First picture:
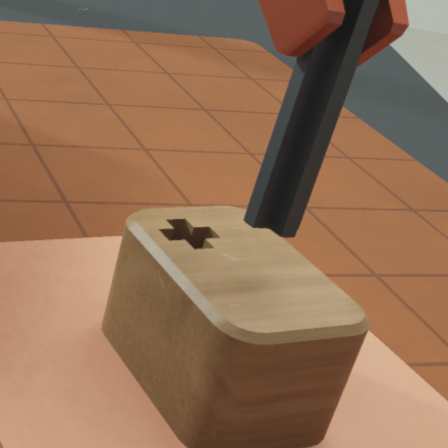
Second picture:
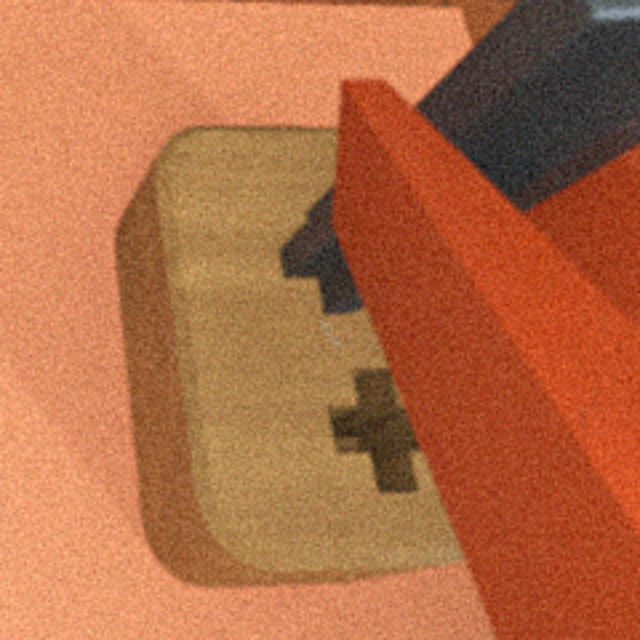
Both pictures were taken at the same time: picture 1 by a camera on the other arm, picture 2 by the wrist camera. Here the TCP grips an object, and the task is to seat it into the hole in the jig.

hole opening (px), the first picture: (189, 233)
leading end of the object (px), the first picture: (270, 226)
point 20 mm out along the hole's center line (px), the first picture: (208, 163)
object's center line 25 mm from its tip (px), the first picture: (304, 126)
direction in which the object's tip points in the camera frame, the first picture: [-0.21, 0.90, 0.38]
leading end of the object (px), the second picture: (327, 262)
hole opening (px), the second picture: (384, 428)
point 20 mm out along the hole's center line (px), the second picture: (447, 398)
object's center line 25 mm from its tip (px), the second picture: (383, 219)
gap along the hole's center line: 12 mm
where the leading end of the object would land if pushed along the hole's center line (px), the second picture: (298, 287)
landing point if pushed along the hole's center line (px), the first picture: (256, 269)
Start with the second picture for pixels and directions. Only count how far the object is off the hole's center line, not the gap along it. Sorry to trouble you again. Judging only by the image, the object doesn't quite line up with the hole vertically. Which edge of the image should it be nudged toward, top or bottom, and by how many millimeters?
Bottom, 18 mm
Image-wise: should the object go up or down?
Down
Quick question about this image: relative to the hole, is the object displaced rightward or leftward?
It's displaced leftward.
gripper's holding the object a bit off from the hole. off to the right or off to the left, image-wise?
to the left
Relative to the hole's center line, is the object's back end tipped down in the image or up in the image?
down
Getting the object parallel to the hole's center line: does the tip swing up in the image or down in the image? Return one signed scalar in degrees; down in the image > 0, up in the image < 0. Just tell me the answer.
+5
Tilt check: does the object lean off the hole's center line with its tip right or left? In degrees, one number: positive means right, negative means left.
+6
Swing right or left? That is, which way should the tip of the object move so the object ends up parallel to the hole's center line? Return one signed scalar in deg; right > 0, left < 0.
-6
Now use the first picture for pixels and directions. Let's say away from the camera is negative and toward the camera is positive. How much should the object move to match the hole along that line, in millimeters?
-9 mm
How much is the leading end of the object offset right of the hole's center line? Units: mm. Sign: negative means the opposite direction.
+18
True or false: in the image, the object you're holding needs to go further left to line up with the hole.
True
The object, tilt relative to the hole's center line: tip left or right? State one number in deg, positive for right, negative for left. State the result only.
-1
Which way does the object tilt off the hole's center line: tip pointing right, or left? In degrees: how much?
1° left
